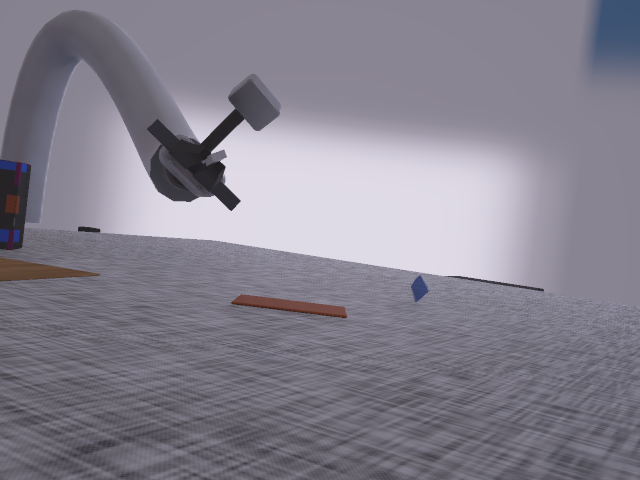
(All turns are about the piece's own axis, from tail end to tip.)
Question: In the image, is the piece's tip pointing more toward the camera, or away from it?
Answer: Toward

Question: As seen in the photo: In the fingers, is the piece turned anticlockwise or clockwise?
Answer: Clockwise

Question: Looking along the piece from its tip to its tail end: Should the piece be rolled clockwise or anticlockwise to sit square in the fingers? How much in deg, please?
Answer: 25° anticlockwise

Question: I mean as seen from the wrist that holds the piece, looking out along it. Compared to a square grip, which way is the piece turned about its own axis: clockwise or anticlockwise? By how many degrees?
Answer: 25° anticlockwise
